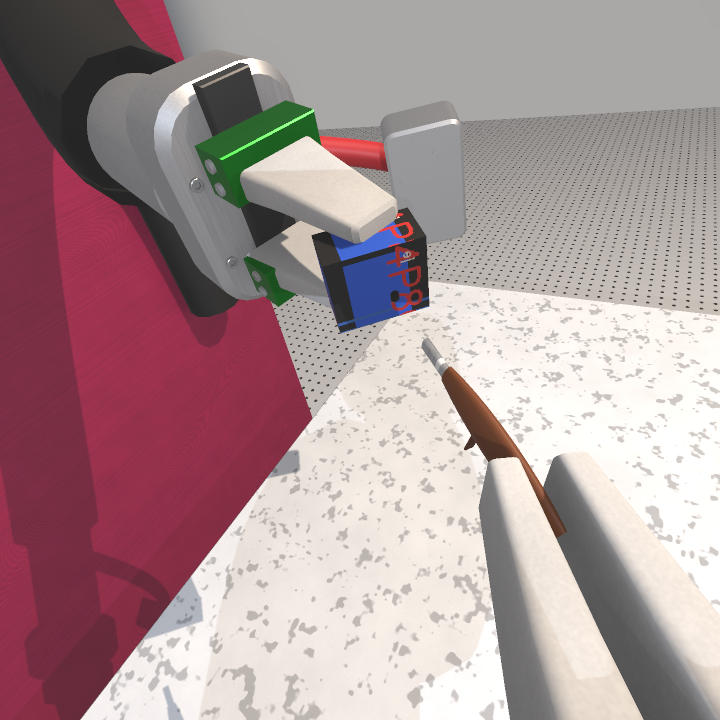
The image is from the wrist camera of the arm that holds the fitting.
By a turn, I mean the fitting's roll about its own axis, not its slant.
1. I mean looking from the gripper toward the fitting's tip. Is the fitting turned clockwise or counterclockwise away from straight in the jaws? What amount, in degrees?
Clockwise, 4 degrees
